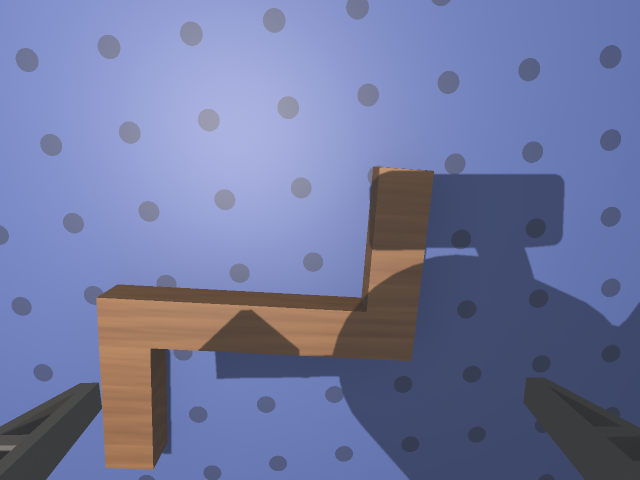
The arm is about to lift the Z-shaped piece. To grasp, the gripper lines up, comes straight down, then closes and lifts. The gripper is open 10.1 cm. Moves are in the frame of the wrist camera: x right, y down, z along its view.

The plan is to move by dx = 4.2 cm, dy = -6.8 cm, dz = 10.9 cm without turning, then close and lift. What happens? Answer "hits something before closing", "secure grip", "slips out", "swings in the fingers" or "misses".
secure grip

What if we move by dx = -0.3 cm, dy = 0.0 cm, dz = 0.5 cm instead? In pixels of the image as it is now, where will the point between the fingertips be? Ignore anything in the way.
(302, 384)

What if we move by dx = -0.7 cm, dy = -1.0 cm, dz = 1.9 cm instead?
(292, 332)

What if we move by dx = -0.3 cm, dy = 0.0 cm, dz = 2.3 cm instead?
(306, 362)

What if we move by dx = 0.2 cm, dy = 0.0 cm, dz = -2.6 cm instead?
(326, 452)

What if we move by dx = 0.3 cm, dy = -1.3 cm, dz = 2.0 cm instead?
(327, 321)

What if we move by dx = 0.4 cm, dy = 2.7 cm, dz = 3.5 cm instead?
(329, 433)

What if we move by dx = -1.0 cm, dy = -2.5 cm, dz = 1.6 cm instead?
(278, 280)
